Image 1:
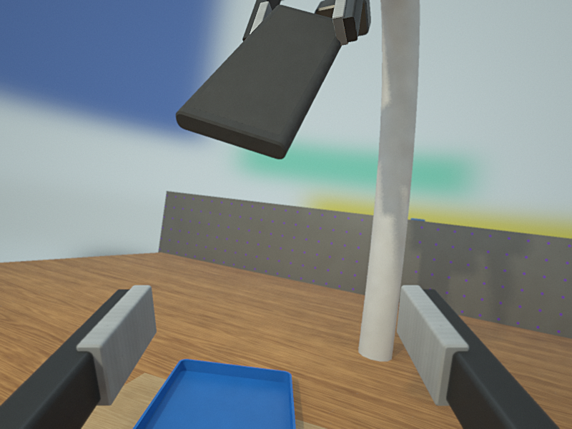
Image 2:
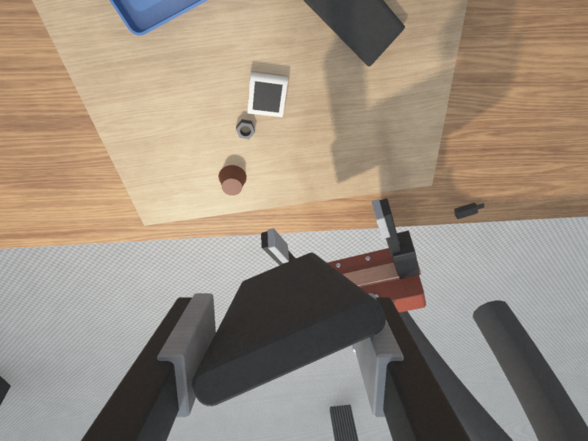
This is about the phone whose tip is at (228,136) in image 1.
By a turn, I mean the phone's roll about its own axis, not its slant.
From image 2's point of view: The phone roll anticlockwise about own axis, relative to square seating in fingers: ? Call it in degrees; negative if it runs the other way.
23

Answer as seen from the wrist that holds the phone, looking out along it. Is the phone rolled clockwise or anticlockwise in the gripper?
anticlockwise
